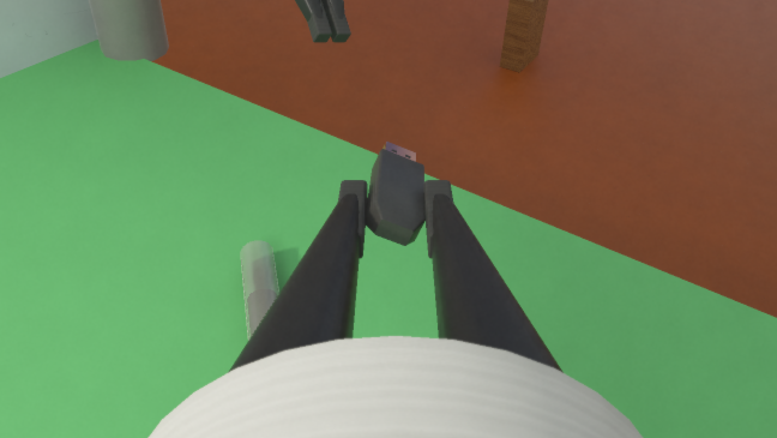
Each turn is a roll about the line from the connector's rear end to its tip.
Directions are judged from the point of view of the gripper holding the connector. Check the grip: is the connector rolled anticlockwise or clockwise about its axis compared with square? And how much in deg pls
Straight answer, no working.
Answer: 23 degrees clockwise

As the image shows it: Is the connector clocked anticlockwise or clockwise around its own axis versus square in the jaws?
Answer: Clockwise

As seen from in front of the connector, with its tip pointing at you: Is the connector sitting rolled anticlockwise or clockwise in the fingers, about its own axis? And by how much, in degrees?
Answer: 23 degrees anticlockwise

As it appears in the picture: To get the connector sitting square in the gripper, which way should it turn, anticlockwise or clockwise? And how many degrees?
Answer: 23 degrees anticlockwise
